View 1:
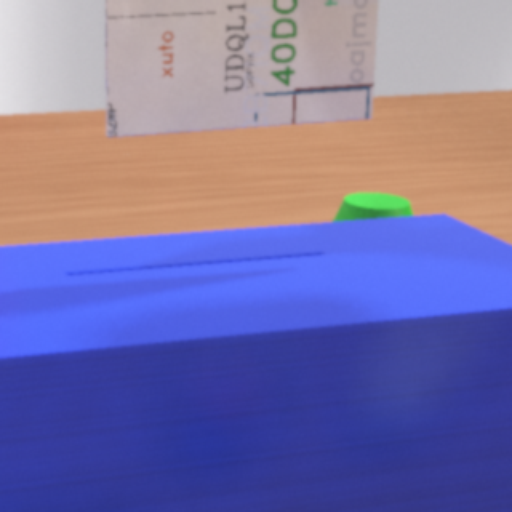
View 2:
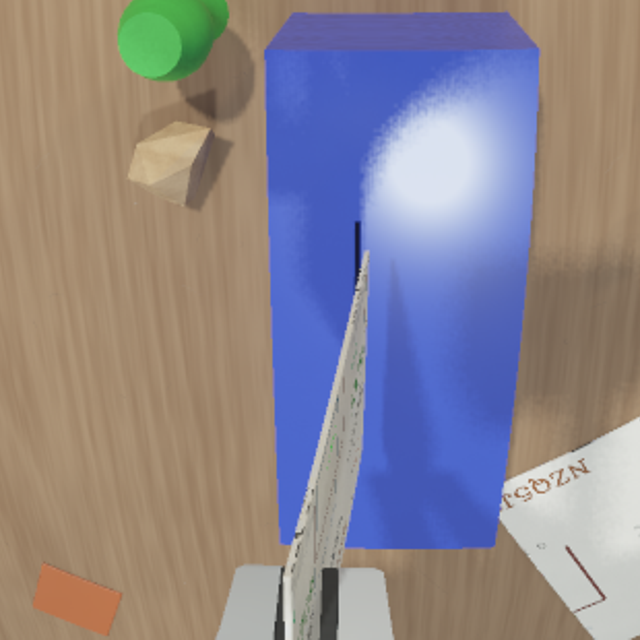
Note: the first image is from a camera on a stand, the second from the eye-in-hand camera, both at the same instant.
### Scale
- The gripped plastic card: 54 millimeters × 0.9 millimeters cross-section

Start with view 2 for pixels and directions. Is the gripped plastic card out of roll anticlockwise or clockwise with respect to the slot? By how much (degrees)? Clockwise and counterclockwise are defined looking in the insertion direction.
Clockwise, 1°
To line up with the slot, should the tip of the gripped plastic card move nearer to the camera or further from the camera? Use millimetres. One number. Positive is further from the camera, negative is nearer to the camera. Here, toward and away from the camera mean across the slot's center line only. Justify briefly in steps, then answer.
View 2: leading end at (363, 359), slot at (356, 320)
View 1: leading end at (242, 127), slot at (198, 263)
Let g be the gap along the axis, d the offset away from view 2's camera, and s the offset to the right in view 2
s ≈ 2.3 mm
In view 2 it looks 8.3 mm out along the axis: 0.51 g + 0.86 d - 0.01 s = 8.3
In view 1 it looks 25.6 mm out along the axis: 0.96 g - 0.1 d - 0.27 s = 25.6
Solving: g = 26.7 mm, d = -6.1 mm
So: 6.1
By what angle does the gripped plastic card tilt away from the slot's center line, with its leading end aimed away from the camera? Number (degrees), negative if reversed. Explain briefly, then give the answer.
Leading end at (363, 359)
50 mm back along its center line: (330, 521)
If it were straight, that would be at (349, 518)
The difference has a component of 5.3 px further from the camera
At about 4.09 px/mm, that's 5.3 / 4.09 = 1.3 mm
Its rear end leans asin(1.3 / 50) = 1° that way, so its leading end points nearer to the camera
So: -1
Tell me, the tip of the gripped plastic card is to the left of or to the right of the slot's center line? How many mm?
Right, 2.3 mm
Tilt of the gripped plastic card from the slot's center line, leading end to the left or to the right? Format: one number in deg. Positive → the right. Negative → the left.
3
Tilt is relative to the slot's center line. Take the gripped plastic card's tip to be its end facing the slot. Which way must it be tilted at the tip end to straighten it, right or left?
left
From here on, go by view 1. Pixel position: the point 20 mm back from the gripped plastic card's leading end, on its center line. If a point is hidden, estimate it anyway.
(245, 16)
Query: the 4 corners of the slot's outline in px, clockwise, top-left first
(71, 272), (316, 252), (319, 254), (73, 274)
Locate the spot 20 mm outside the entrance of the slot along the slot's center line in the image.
(205, 161)
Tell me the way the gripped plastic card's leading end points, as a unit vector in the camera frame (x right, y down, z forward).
[0.02, 0.93, 0.36]
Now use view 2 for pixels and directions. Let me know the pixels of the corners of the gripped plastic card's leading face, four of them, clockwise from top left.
(364, 255), (369, 256), (362, 447), (358, 446)
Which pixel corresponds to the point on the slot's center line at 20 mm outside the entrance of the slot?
(352, 364)
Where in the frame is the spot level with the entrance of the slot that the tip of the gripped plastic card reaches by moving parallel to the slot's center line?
(368, 300)
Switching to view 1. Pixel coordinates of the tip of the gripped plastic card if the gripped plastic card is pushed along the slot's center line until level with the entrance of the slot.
(233, 264)
